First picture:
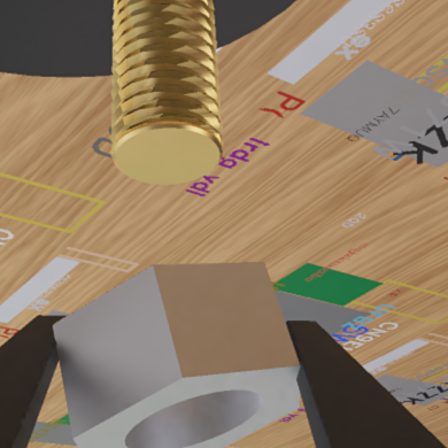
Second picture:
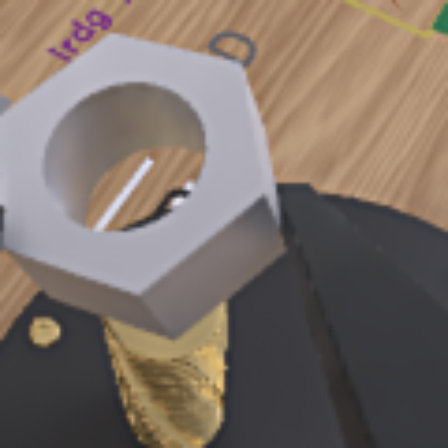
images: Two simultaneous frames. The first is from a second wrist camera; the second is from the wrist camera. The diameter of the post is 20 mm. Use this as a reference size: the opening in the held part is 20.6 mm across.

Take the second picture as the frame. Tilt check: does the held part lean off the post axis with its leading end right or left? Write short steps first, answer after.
Leading end at (158, 213)
10 mm back along its center line: (138, 180)
If it were straight, that would be at (155, 177)
The difference has a component of 17.0 px left
At about 7.95 px/mm, that's 17.0 / 7.95 = 2.1 mm
Its rear end leans asin(2.1 / 10) = 12° that way, so its leading end points right
Answer: Right
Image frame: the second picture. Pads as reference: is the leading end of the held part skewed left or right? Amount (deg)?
Right, 16°
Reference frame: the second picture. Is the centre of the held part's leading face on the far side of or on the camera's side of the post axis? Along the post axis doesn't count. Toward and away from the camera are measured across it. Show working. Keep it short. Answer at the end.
The second picture: leading end at (158, 213), post at (162, 302)
The first picture: leading end at (167, 316), post at (167, 157)
Let g be the gap along the axis, d the offset away from the second picture's camera, and s the offset to the right in the second picture
s ≈ 0.8 mm
In the second picture it looks 11.9 mm out along the axis: 0.39 g + 0.92 d - 0.01 s = 11.9
In the first picture it looks 24.7 mm out along the axis: 0.84 g + 0.54 d + 0.04 s = 24.7
Solving: g = 28.9 mm, d = 0.7 mm
Answer: Far side
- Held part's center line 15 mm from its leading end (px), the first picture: (191, 408)
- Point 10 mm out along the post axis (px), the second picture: (159, 276)
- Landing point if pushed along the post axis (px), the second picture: (167, 297)
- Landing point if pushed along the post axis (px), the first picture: (163, 159)
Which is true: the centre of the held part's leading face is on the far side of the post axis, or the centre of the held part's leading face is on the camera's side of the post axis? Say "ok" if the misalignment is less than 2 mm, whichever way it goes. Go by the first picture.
ok
